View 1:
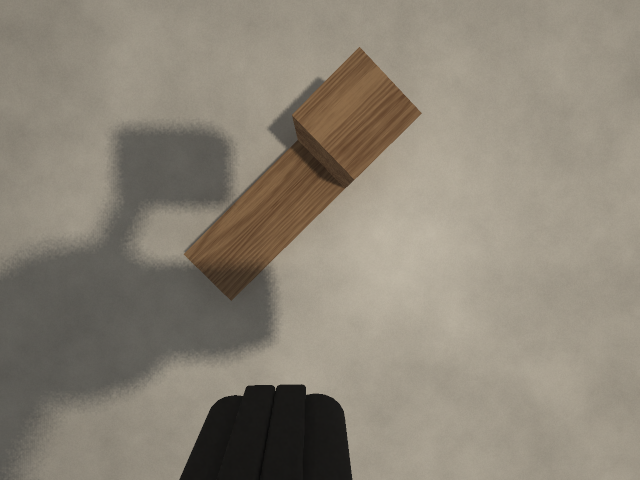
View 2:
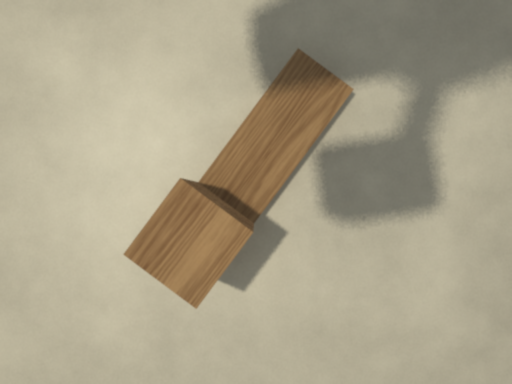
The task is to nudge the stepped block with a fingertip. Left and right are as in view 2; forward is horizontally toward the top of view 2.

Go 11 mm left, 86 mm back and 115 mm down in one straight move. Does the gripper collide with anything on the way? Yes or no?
Yes
